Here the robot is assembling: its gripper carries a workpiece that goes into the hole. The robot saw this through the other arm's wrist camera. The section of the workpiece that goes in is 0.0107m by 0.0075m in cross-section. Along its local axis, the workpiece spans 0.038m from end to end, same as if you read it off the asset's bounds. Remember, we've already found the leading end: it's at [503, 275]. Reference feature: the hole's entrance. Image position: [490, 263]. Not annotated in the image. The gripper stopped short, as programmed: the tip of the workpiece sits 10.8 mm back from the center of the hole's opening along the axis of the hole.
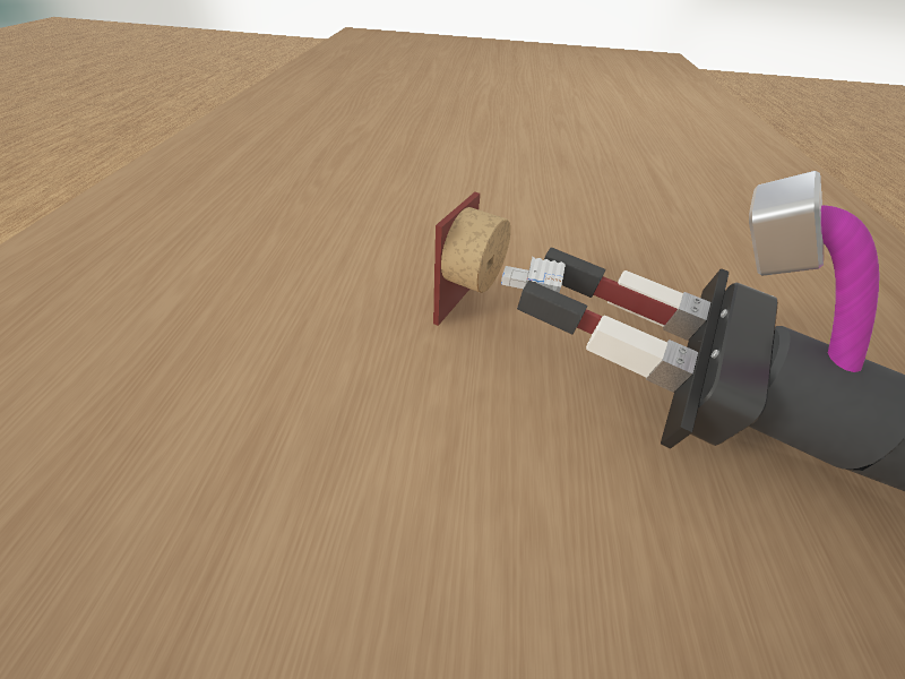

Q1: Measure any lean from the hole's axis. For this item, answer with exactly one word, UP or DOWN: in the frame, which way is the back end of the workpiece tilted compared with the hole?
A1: UP
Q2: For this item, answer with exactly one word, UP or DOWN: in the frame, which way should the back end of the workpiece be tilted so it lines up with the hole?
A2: DOWN
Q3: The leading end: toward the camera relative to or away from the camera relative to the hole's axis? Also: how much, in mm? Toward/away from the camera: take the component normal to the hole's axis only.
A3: Unclear from this view: probably between 2.0 mm toward and 10.0 mm away. A closer look or another angle would help.
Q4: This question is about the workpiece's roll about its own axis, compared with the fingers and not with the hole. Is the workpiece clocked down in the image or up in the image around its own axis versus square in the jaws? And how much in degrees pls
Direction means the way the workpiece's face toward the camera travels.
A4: Unclear from this view: probably between 13 deg up and 20 deg down. I'd look again from closer, or from another side.
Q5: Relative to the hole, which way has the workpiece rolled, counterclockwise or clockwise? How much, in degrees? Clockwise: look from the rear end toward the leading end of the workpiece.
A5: Hard to tell from this view: probably between 8 deg clockwise and 25 deg counterclockwise. A closer look or another angle would help.
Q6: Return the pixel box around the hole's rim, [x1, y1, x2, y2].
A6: [485, 254, 494, 272]
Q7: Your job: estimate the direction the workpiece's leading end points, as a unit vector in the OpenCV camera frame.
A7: [-0.96, -0.23, 0.17]
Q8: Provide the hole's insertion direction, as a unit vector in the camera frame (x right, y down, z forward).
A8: [-0.87, -0.39, 0.31]
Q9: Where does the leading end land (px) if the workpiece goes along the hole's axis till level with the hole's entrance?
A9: [488, 269]
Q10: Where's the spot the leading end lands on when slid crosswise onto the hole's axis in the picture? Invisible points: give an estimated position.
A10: [504, 268]
